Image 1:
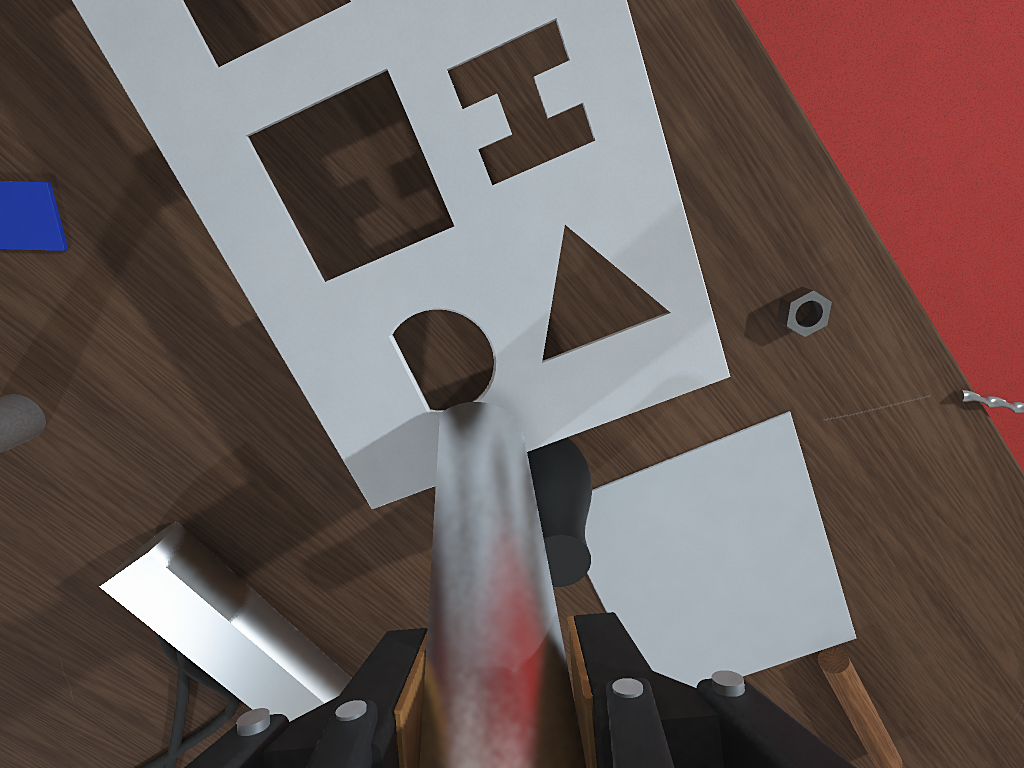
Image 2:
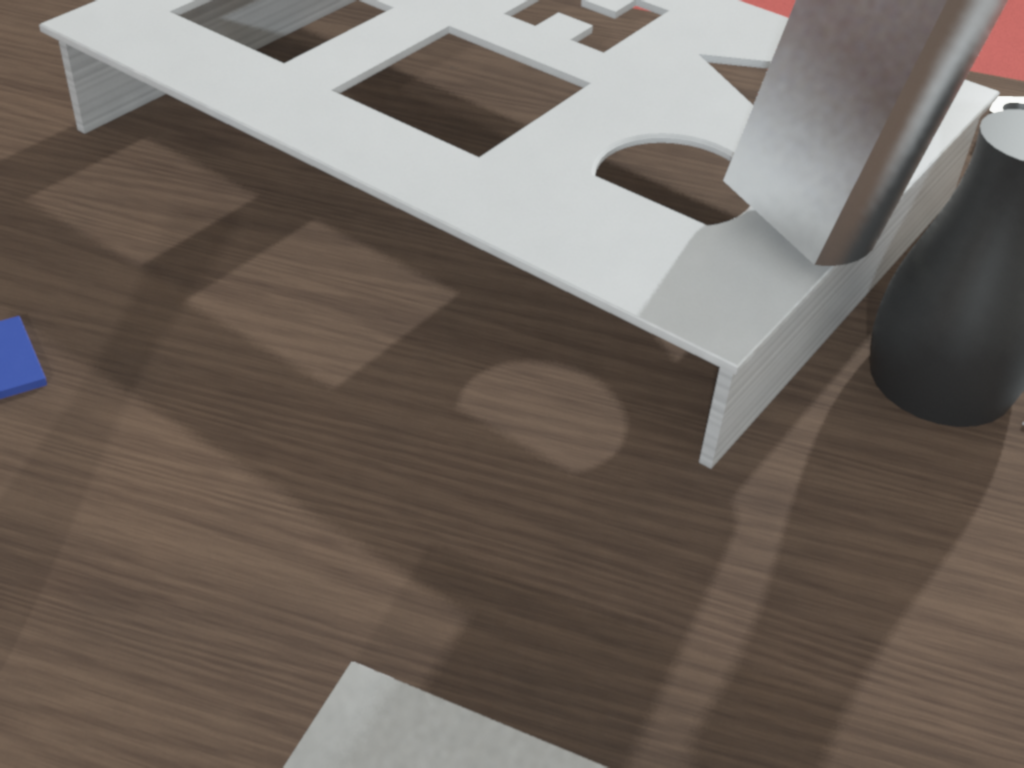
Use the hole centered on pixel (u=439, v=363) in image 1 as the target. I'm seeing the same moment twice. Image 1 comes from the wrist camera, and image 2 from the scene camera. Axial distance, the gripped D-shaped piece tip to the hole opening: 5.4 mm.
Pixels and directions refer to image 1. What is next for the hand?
Swing the gripped D-shaped piece's back end 6° to the left and 8° nearer to the camera, pivoting on its leading end. Twist it 17° anticlockwise, as seen from its back end. Move the gripped D-shaped piece 18 mm to the left and 26 mm nearer to the camera. Then guide it straight in.
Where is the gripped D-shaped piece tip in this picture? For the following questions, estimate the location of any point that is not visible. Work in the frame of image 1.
(474, 445)
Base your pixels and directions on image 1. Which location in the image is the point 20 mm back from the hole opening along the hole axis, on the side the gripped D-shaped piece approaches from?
(432, 383)
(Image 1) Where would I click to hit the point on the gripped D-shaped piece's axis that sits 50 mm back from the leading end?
(479, 551)
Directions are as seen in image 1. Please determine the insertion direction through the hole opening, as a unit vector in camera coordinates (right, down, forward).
[-0.02, -0.35, 0.94]
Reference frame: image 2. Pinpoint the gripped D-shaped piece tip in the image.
(800, 209)
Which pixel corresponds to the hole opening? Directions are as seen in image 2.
(675, 177)
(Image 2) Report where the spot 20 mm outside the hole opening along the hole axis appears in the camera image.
(688, 101)
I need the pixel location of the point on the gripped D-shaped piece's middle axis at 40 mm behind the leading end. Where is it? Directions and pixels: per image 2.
(872, 54)
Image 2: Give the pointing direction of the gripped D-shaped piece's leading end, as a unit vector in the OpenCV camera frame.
[-0.19, 0.66, 0.73]
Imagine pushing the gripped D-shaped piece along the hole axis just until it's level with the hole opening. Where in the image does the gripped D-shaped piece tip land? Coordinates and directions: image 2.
(795, 229)
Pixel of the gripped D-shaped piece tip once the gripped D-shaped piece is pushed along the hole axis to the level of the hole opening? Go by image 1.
(475, 438)
